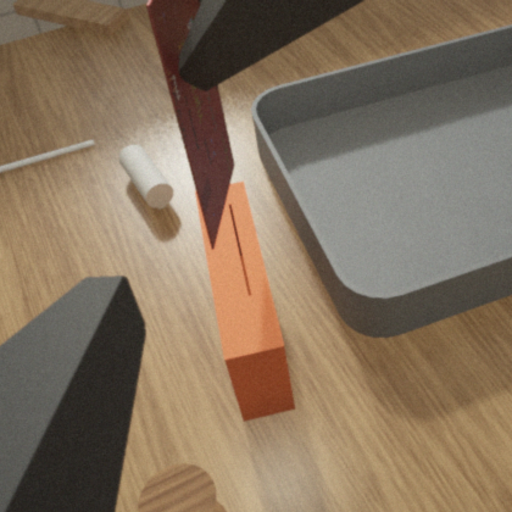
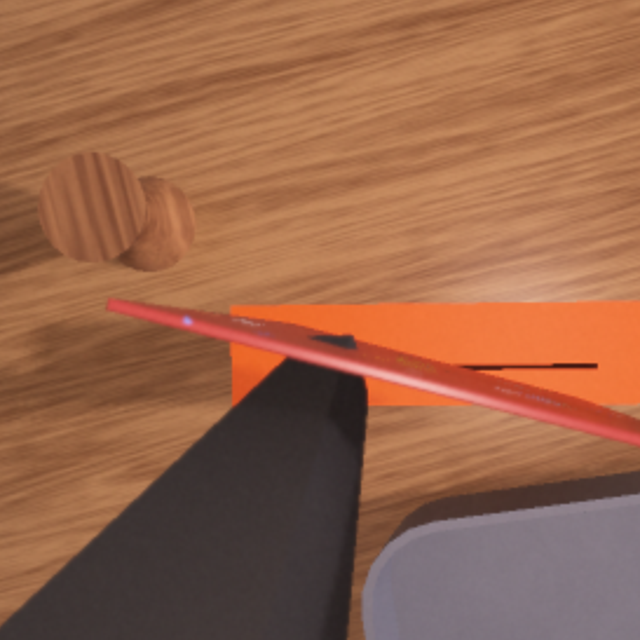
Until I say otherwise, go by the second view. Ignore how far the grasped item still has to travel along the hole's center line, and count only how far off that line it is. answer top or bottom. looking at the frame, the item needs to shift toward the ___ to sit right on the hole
bottom

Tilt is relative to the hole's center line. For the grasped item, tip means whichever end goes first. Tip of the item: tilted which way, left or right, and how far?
7.8° to the left

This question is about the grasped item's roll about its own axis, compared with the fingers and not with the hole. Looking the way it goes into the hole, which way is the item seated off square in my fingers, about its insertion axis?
Clockwise

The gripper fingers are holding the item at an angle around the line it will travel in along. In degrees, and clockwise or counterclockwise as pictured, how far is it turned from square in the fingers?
17.2 degrees, clockwise

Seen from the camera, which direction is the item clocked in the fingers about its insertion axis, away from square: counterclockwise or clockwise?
clockwise

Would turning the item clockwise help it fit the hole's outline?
No.

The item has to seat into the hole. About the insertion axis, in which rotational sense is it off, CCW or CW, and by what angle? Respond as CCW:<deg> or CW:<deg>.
CW:15.4

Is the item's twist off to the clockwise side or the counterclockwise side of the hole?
clockwise

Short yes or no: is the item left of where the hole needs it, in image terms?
Yes

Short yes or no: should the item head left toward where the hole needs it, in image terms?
No
